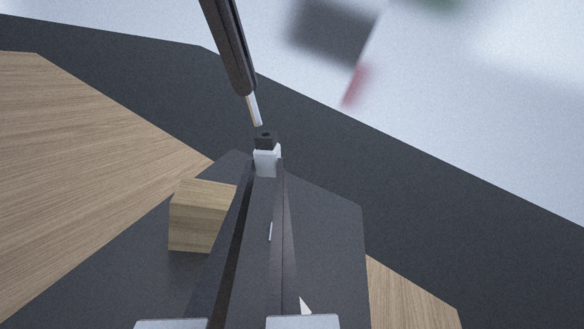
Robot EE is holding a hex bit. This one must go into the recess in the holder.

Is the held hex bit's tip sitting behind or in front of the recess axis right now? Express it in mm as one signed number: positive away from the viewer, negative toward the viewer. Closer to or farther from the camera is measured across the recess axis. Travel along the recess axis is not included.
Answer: 9.5

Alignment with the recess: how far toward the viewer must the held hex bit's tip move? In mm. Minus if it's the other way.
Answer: 9.5

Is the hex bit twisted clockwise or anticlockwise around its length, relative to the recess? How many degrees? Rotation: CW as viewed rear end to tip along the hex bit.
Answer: Unclear from this view: somewhere between 20.0 degrees clockwise and 35.0 degrees anticlockwise. A closer look or another angle would help.

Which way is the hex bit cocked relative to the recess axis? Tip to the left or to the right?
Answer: Right

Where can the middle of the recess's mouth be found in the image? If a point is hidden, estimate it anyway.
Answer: (265, 134)

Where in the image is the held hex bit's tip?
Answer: (258, 125)

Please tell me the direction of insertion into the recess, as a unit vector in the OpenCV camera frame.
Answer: [0.02, 0.85, 0.53]

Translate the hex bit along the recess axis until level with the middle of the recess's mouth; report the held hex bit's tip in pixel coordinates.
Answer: (258, 127)

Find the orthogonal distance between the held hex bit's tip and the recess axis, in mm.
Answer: 10.1
